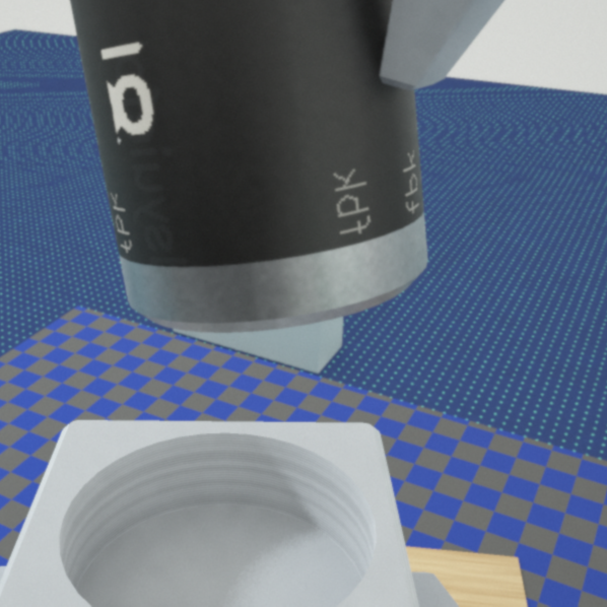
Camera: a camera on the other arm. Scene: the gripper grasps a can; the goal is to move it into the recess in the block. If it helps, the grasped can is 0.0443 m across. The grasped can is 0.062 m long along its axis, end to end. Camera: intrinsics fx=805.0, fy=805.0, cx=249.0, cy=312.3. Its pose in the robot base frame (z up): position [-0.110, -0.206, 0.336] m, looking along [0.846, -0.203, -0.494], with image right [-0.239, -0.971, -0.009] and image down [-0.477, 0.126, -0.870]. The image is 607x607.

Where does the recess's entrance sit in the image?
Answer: [218, 520]
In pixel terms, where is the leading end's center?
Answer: [277, 287]
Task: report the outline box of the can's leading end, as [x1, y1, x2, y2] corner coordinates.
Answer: [144, 252, 414, 332]
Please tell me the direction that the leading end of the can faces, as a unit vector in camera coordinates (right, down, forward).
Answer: [0.14, 0.95, 0.29]
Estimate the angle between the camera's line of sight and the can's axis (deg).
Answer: 75
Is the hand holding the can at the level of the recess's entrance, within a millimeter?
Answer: No
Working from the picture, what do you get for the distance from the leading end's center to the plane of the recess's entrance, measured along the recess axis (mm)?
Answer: 30.8
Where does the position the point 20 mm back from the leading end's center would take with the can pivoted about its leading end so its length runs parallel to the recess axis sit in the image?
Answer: [279, 154]
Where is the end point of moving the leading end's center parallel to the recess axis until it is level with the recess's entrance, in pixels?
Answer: [275, 457]
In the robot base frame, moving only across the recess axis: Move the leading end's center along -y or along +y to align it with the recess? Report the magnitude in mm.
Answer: 12.3 mm +y
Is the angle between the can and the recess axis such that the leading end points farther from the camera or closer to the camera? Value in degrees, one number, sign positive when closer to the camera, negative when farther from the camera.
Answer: 8
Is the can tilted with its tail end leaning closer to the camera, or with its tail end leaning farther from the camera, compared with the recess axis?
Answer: Farther
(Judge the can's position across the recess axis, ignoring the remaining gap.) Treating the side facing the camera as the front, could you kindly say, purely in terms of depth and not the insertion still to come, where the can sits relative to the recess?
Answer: Behind it
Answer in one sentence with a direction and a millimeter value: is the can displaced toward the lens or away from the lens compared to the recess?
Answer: It is displaced 15.8 mm away from the lens.
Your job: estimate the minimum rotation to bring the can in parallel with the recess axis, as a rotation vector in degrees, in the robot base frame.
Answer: [6, -10, -1]
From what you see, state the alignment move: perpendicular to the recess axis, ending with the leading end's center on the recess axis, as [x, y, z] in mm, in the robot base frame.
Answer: [-13.2, 12.3, 1.3]
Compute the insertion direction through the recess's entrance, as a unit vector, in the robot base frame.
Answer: [-0.07, 0.03, -1.00]
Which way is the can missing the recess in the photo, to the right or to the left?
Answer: It's missing it to the right.
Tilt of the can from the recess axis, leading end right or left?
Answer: Right
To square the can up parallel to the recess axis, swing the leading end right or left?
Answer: Left
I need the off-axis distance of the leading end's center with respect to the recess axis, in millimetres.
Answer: 18.1
